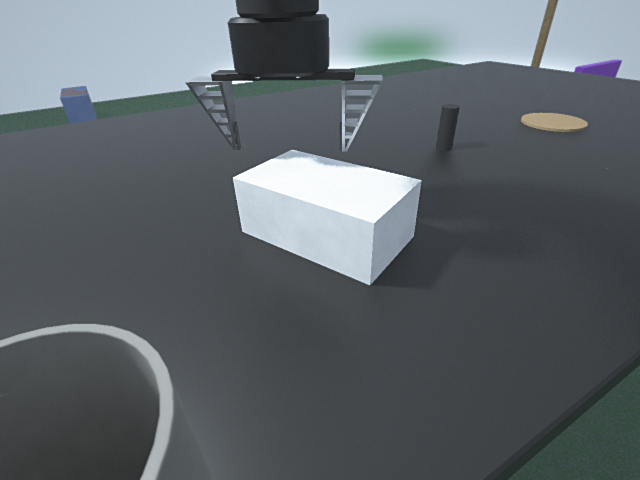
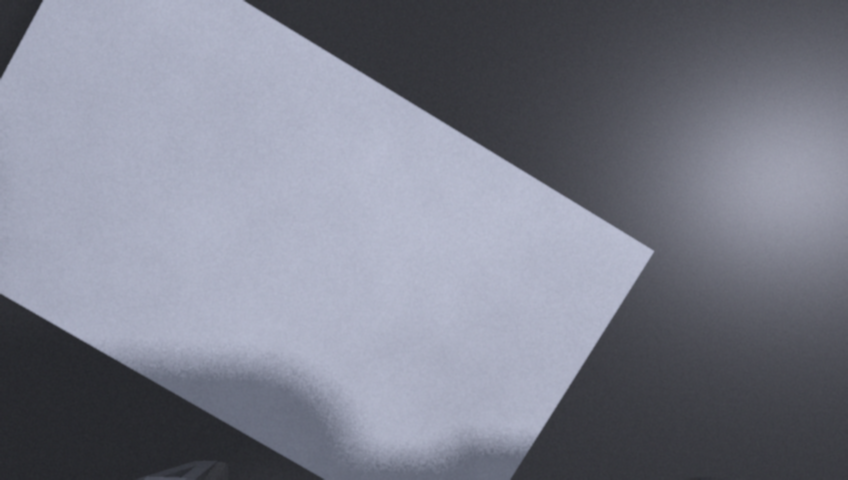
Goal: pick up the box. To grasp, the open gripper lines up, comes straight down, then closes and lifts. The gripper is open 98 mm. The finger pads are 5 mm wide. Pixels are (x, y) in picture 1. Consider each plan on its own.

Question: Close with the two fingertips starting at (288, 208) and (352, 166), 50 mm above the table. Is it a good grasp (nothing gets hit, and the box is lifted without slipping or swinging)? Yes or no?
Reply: Yes

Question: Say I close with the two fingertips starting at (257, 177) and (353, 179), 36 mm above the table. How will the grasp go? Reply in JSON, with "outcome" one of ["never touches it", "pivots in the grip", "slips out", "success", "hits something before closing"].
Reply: {"outcome": "slips out"}

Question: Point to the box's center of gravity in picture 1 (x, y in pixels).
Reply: (325, 207)

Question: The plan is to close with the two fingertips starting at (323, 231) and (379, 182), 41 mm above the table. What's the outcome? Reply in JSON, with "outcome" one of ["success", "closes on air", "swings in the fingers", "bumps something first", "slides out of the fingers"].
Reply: {"outcome": "success"}

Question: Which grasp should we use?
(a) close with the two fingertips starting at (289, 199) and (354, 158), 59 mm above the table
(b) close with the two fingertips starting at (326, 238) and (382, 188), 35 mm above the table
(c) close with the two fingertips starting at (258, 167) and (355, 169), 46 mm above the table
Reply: (b)

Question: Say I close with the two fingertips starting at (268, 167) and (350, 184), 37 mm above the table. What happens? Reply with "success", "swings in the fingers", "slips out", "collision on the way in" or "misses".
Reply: collision on the way in

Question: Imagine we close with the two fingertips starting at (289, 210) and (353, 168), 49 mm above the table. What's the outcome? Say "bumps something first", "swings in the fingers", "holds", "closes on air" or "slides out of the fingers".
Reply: holds

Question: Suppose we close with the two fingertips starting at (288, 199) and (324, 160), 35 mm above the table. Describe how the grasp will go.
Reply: A finger hits the box on the way in.

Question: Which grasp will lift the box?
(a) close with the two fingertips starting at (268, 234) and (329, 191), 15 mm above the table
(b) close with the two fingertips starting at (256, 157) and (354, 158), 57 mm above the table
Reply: (a)

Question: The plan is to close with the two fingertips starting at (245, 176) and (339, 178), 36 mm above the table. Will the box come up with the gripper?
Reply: No.
